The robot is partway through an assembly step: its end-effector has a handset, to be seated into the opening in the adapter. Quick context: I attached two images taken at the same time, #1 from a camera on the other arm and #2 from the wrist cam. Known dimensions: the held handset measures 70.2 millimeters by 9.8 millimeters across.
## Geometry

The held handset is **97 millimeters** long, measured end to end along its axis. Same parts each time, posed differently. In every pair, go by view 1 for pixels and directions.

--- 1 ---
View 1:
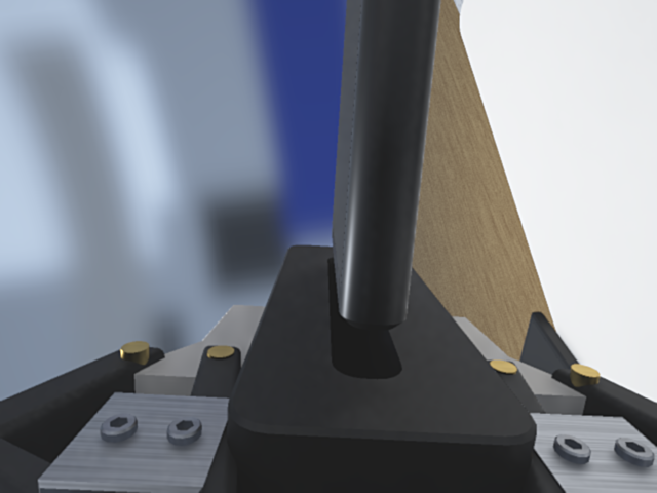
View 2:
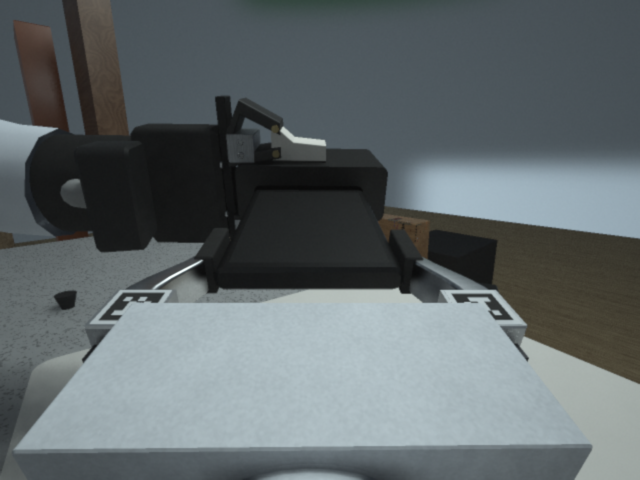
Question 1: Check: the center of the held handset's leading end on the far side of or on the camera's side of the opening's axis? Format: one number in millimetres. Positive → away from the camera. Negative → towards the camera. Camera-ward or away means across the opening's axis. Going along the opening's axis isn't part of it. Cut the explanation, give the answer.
0.3
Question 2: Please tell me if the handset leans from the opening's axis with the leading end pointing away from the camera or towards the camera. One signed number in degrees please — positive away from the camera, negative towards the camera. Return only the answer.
0
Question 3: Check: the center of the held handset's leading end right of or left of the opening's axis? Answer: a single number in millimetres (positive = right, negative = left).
0.2
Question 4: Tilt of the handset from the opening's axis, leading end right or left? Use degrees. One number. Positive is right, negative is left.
0
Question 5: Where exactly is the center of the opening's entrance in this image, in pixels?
[352, 295]

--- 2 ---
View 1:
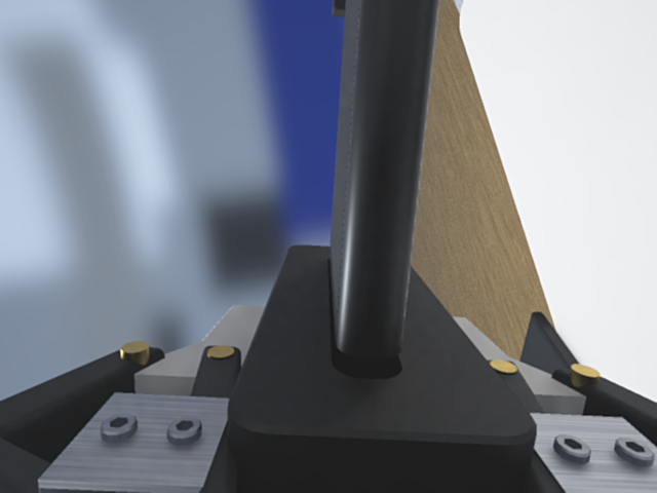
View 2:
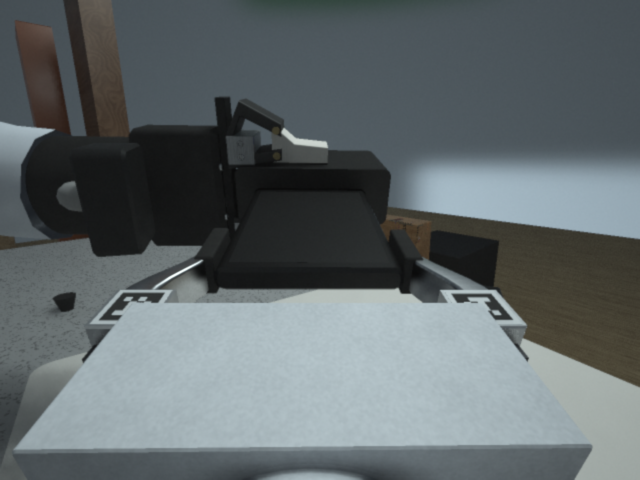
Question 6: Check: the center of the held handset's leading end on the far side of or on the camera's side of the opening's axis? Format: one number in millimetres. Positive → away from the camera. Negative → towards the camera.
0.0
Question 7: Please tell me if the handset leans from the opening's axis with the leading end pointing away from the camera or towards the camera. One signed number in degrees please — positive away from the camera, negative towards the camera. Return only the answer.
0
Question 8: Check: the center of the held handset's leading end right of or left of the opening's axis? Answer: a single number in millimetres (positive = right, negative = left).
0.0
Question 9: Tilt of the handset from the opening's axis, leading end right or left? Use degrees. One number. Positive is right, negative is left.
0
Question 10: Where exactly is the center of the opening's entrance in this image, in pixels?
[352, 295]

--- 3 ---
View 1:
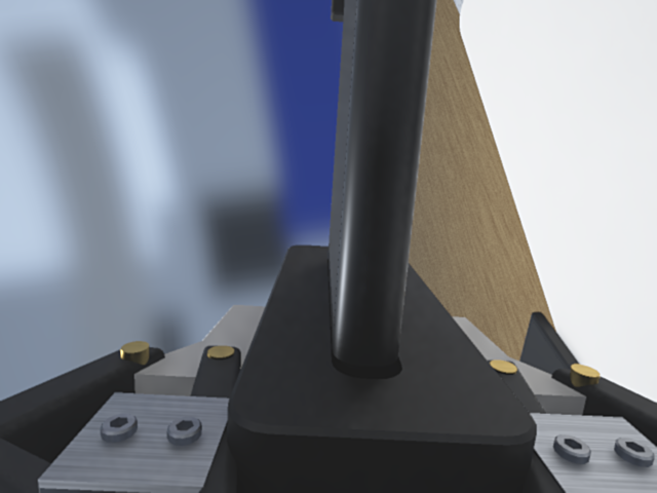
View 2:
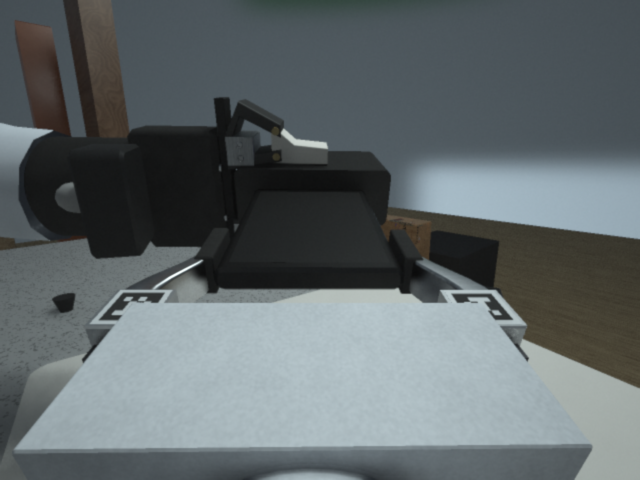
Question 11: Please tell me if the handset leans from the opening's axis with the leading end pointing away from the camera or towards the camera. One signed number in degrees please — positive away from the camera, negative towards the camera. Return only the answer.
0
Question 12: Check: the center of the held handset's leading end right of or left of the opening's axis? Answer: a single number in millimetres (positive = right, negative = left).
-0.4
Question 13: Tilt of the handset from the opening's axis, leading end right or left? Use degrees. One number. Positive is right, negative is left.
0
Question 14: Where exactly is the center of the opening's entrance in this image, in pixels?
[352, 295]

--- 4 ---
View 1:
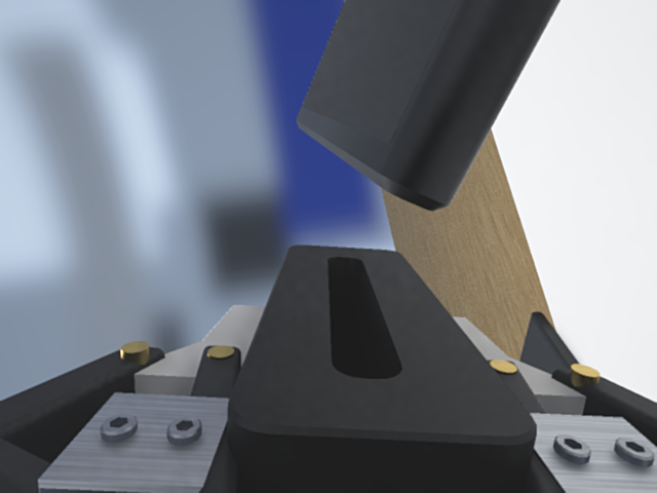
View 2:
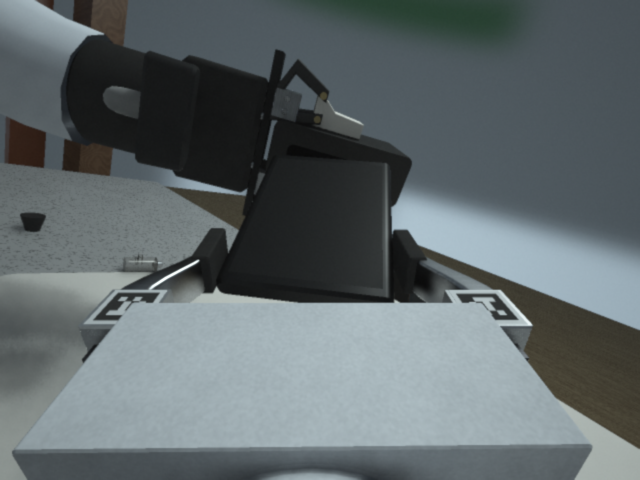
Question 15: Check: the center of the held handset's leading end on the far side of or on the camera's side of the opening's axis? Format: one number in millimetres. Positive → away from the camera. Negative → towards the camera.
-8.6
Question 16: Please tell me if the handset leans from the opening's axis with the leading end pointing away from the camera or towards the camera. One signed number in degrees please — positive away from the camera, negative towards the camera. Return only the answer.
3
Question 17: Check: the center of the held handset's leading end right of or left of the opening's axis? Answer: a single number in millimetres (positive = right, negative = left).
-4.3
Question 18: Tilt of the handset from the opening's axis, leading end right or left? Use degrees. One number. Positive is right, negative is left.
-21
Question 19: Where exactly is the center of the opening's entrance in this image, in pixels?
[352, 295]

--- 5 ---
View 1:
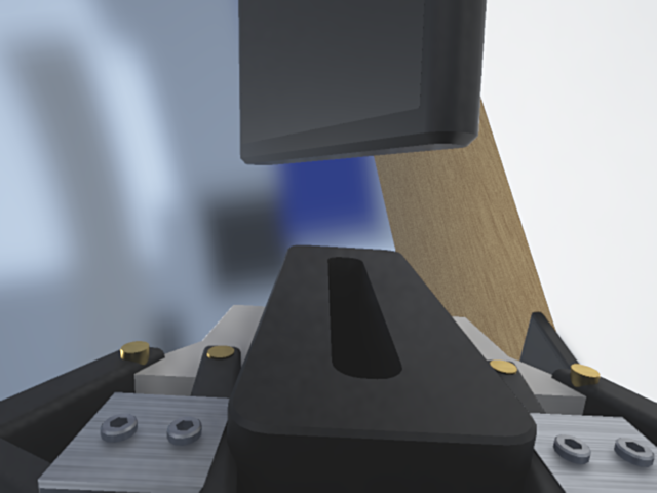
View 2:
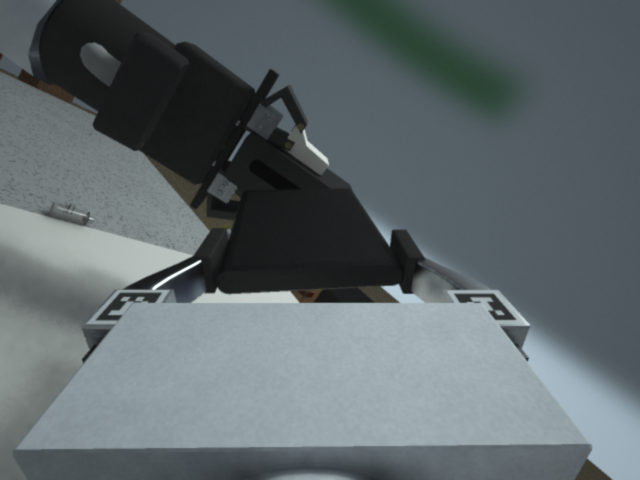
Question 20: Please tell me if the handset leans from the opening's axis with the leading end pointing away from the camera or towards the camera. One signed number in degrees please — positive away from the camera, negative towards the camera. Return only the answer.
-5
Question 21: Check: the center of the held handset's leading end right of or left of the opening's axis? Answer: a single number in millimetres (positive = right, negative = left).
-8.1
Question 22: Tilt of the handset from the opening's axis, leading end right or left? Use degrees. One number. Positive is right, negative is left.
3
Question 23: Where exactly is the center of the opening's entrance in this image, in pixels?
[352, 295]

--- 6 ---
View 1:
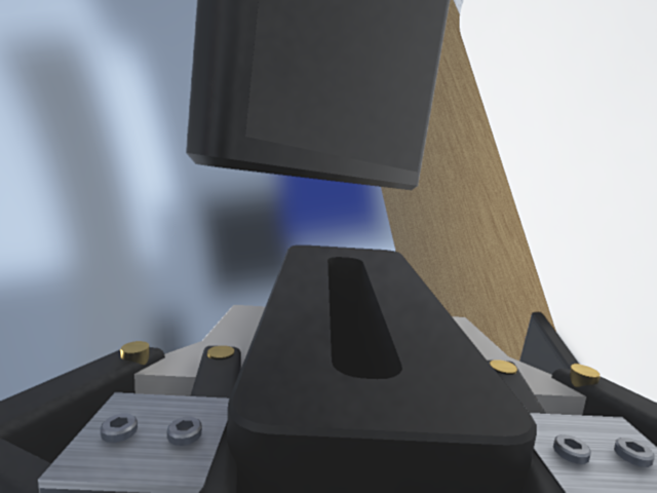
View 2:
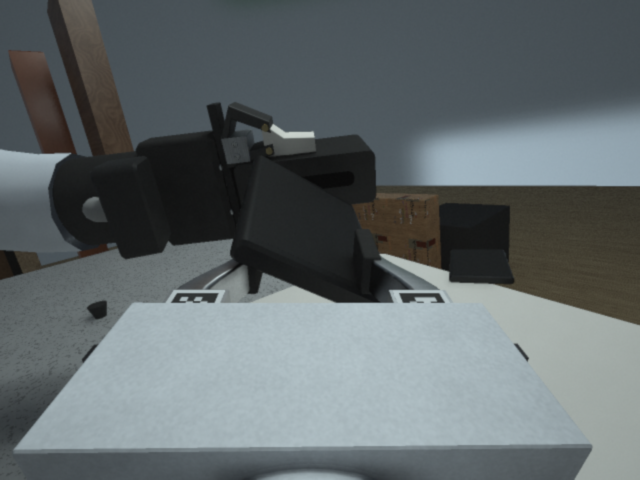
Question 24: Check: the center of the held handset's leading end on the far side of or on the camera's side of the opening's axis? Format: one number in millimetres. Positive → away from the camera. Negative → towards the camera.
1.1
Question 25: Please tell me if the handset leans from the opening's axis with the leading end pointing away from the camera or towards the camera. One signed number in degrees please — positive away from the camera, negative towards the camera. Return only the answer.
-2
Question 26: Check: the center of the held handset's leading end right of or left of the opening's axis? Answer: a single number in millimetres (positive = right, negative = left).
-5.9
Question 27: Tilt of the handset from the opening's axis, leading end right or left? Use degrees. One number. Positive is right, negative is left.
-4
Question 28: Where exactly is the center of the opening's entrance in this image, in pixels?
[352, 295]
